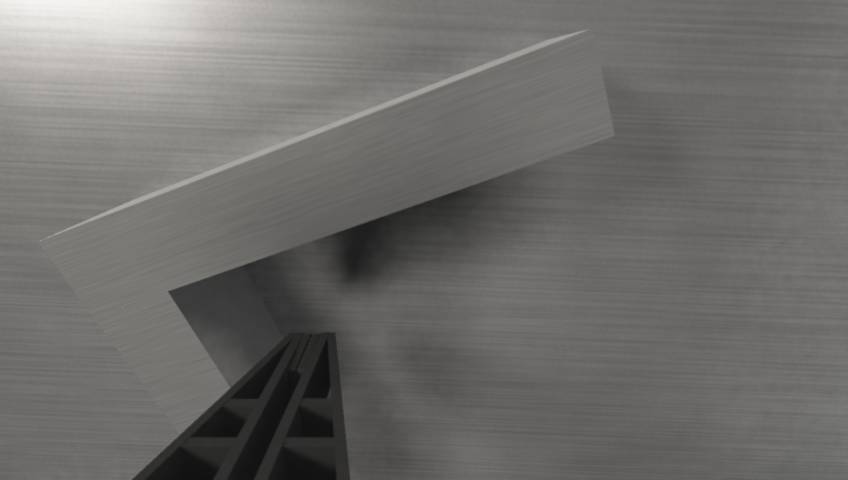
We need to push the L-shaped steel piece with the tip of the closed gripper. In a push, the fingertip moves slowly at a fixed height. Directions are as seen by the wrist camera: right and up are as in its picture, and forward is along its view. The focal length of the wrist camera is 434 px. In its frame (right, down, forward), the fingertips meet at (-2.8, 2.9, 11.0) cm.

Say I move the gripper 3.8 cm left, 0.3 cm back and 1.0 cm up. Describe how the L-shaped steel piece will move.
It slides, and turns clockwise by about 20° (seen from above).

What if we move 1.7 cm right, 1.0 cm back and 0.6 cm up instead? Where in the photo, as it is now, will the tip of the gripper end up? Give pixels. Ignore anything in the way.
(376, 341)
